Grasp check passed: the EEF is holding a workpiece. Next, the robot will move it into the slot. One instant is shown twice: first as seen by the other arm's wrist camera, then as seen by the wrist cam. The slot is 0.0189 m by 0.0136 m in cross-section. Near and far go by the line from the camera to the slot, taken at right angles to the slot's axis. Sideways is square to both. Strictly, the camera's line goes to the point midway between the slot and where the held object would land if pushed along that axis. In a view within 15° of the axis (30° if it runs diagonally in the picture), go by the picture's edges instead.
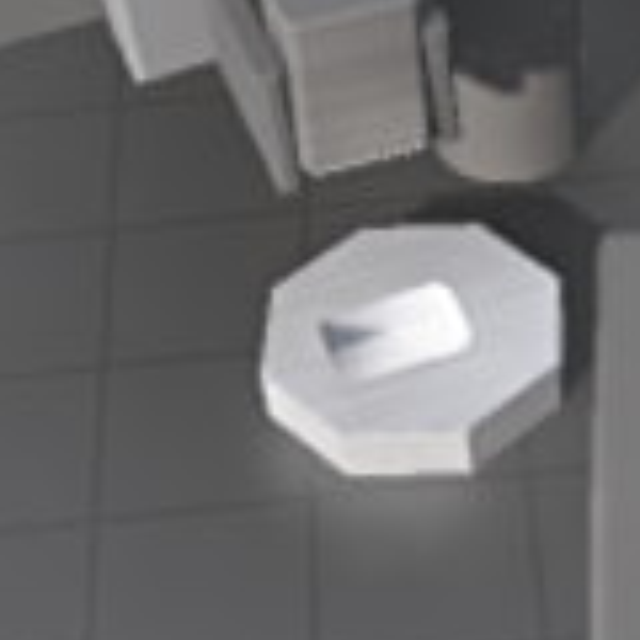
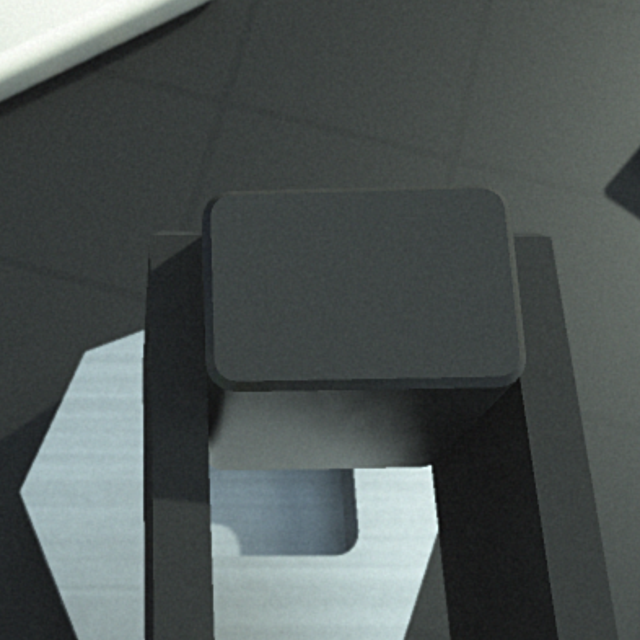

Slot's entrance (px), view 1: x=394, y=333
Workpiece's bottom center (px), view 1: x=357, y=138
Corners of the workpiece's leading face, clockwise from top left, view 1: x=284, y=131, x=404, y=102, x=431, y=145, x=308, y=175
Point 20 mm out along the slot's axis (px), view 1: x=375, y=222
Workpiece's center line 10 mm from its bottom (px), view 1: x=349, y=69
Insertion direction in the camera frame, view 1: [0.06, 0.63, 0.77]
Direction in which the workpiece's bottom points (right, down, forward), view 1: [0.04, 0.72, 0.69]
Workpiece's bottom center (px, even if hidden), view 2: x=317, y=390
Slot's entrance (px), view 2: x=261, y=489
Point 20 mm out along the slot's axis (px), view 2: x=291, y=419
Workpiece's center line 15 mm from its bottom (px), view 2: x=346, y=320
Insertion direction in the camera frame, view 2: [-0.01, 0.37, 0.93]
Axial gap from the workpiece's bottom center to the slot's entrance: 32 mm
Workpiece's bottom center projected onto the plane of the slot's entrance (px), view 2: x=262, y=512
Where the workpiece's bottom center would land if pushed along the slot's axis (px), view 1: x=388, y=321
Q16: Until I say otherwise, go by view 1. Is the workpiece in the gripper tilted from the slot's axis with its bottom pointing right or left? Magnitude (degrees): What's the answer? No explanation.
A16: 2° left
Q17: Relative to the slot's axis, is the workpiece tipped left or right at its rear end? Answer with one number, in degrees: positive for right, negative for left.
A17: 2
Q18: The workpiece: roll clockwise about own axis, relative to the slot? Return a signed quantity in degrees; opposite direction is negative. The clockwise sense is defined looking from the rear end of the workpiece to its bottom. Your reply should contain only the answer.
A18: 0
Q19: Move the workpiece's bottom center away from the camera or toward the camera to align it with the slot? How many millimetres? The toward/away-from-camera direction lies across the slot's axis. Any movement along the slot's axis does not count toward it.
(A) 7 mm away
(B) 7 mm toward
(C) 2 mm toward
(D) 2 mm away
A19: C
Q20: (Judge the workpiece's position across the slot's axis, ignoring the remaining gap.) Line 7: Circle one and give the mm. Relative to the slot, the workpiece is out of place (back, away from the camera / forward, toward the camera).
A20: Back, away from the camera, 2 mm
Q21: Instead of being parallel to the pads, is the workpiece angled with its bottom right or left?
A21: Left
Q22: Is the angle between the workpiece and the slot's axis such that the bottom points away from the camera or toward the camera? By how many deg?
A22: 6° toward
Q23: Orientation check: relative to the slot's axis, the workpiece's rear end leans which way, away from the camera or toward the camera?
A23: Away
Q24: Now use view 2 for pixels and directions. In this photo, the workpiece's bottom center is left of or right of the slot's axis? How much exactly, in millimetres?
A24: 1 mm right
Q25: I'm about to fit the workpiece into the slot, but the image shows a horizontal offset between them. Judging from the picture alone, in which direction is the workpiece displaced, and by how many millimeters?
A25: Right, 1 mm.
